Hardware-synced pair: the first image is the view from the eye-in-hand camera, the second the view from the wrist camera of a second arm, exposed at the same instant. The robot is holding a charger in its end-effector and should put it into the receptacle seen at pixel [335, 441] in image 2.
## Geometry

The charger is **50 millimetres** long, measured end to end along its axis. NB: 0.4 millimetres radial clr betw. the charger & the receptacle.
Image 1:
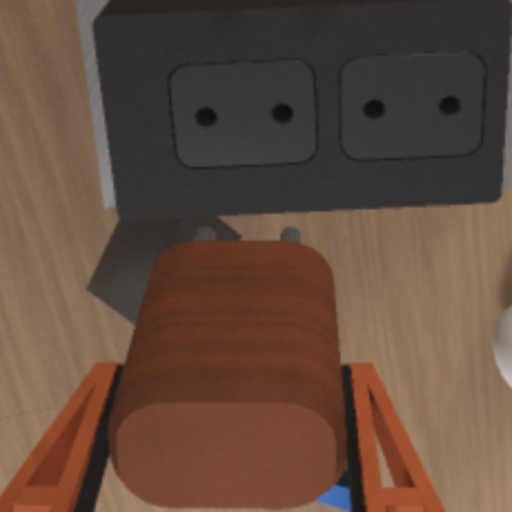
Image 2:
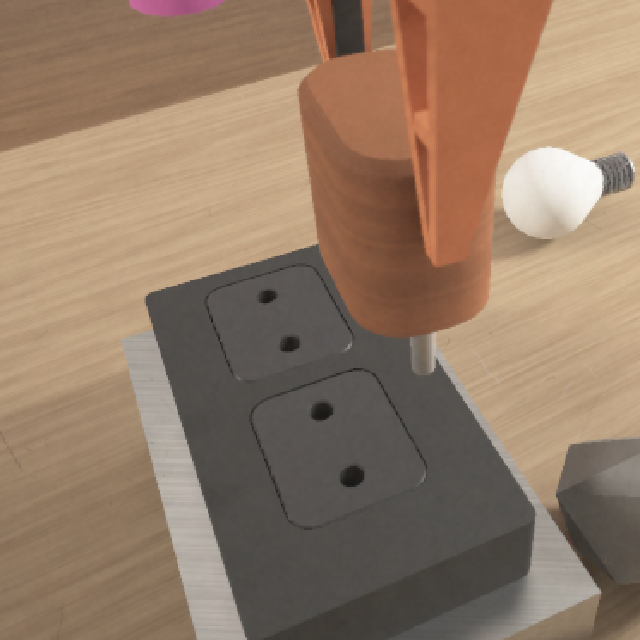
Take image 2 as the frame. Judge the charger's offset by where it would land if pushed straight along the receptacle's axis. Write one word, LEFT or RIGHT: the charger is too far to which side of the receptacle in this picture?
RIGHT
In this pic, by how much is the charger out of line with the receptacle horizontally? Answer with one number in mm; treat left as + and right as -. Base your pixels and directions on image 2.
-16.5 mm
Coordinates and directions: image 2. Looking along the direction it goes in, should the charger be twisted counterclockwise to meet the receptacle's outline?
Yes.
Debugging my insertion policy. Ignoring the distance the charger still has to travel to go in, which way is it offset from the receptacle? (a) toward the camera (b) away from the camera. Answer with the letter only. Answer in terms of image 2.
b
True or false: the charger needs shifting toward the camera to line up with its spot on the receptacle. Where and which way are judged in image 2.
True
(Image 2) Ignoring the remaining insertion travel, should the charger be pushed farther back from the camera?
No.
